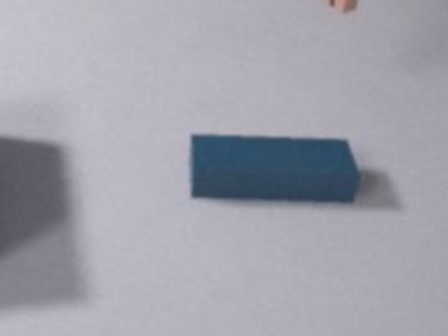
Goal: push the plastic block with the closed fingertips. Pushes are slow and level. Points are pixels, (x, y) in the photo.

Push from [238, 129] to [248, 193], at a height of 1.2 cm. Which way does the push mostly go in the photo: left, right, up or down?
down

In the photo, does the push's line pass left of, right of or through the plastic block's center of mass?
Left of it

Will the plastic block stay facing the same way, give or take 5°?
No
